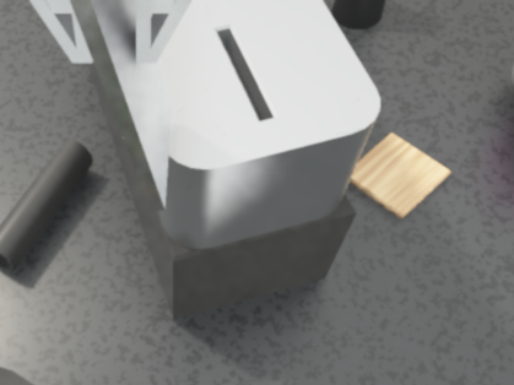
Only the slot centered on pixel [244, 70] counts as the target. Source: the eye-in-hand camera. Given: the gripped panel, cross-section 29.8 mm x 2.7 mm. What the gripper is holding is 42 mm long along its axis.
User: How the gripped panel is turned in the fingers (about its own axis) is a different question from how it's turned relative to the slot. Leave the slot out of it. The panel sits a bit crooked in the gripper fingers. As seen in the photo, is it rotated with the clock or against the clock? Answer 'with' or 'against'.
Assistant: with
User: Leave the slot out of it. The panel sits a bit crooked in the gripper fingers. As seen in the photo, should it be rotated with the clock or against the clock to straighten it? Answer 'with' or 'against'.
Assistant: against
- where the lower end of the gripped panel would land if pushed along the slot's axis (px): [162, 170]
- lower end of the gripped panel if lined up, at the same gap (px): [246, 53]
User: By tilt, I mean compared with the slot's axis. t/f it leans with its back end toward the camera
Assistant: false
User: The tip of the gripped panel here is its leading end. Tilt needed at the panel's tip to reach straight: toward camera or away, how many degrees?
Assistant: Away, 3.4°
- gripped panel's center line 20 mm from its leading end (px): [134, 68]
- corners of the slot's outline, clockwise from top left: [217, 28], [229, 25], [274, 115], [260, 119]
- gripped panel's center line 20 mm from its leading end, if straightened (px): [160, 70]
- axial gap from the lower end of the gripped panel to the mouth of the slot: 4 mm
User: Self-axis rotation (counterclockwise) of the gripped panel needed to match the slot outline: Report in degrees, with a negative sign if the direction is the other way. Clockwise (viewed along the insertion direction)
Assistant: 18.7
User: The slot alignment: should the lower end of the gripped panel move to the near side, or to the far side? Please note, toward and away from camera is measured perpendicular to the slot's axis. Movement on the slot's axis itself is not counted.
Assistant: far side
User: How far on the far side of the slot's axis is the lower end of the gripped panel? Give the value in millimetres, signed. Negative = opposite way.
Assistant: -30
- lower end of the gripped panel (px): [162, 155]
